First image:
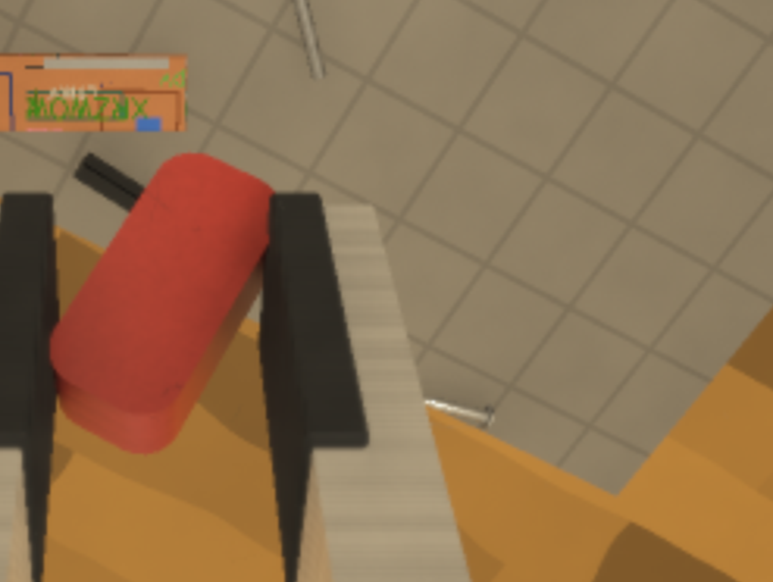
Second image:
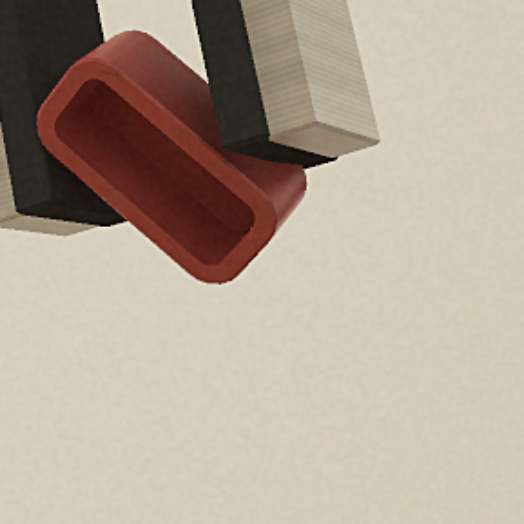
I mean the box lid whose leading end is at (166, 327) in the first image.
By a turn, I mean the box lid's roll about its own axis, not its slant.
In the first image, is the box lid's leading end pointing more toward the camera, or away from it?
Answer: away

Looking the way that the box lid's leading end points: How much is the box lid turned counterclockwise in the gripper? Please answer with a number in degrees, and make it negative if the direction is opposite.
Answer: -29

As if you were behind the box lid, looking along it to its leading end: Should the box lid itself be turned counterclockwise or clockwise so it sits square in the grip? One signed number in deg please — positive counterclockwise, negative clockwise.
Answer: 29
